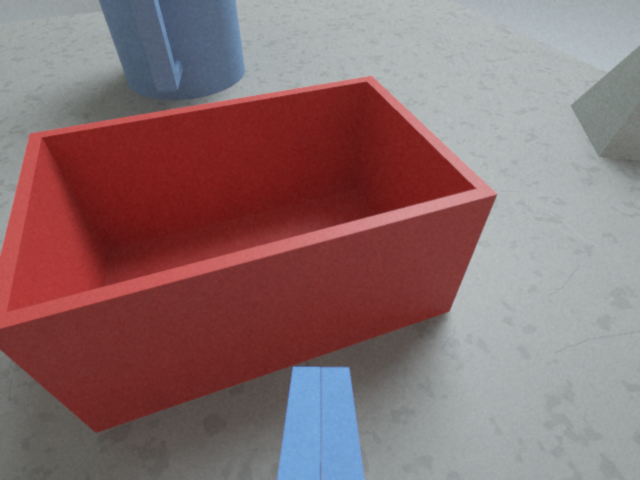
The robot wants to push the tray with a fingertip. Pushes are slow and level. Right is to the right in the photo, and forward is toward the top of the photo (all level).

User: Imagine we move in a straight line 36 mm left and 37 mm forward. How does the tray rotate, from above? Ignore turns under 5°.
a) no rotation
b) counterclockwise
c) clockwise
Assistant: c
